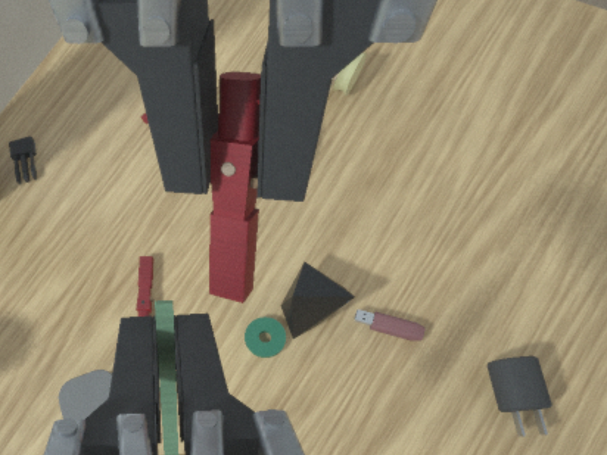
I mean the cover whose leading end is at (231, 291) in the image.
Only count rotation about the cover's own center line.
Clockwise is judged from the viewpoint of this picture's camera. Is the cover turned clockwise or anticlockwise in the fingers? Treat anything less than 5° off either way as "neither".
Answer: clockwise
